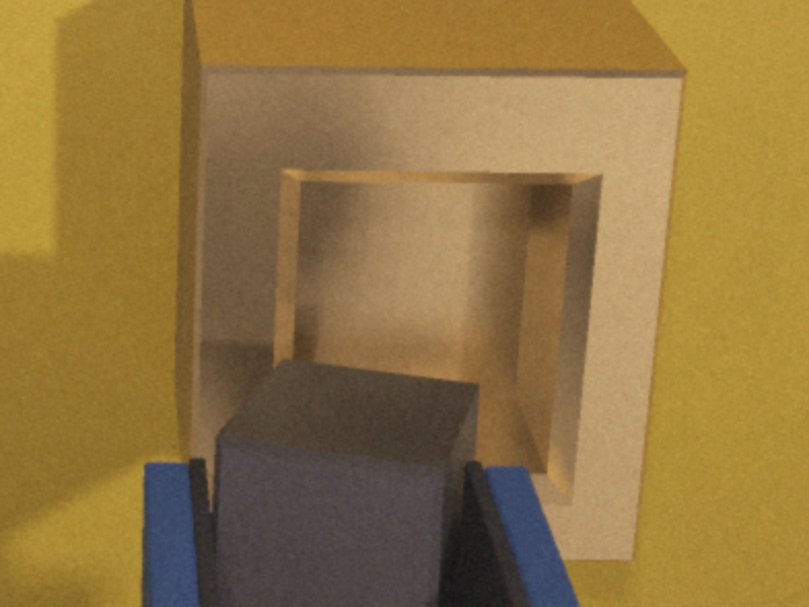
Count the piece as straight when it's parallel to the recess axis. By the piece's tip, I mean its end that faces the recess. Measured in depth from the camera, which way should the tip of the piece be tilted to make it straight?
Toward the camera
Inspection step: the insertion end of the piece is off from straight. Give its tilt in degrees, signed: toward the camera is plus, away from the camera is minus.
-21.1°
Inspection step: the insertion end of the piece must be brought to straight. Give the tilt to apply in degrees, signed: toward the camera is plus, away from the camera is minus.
21.1°
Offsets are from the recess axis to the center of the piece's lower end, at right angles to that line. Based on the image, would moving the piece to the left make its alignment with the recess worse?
Yes
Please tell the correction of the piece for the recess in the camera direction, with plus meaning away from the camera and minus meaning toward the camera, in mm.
-8.2 mm
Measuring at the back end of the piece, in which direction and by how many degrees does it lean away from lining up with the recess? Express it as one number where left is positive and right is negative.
+11.8°
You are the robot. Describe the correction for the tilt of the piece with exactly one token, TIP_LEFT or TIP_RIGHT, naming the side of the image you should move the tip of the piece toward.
TIP_LEFT
